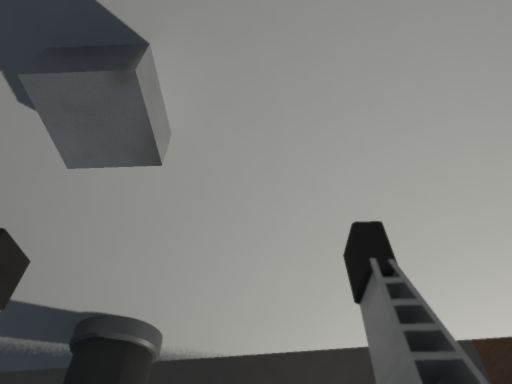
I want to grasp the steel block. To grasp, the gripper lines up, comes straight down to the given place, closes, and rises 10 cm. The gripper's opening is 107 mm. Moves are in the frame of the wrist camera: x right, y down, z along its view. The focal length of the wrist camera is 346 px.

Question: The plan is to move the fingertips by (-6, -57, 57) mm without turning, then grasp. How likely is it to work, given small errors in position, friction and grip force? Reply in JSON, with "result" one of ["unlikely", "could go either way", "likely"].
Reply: {"result": "unlikely"}
